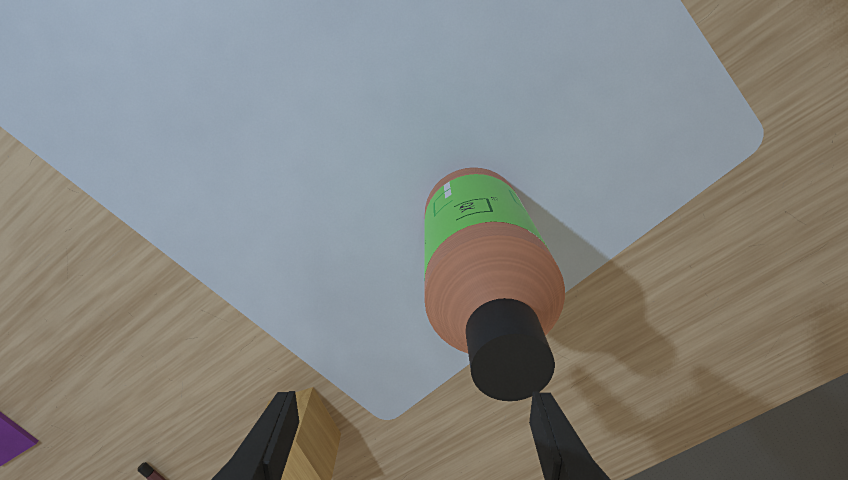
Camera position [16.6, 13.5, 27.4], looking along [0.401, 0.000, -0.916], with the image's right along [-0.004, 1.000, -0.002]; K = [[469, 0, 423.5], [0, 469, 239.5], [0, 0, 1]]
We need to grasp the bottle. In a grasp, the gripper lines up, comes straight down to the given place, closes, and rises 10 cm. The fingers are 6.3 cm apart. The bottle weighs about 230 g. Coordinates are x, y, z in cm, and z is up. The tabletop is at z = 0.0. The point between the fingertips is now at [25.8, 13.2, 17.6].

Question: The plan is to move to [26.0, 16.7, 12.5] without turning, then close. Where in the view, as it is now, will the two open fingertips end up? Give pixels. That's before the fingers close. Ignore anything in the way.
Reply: [424, 311] and [593, 311]

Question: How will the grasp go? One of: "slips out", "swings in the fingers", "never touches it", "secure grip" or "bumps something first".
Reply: secure grip

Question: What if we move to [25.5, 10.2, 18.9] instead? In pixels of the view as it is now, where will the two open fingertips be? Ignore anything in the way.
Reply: [155, 436] and [415, 436]

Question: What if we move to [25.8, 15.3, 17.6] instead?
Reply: [375, 406] and [607, 406]
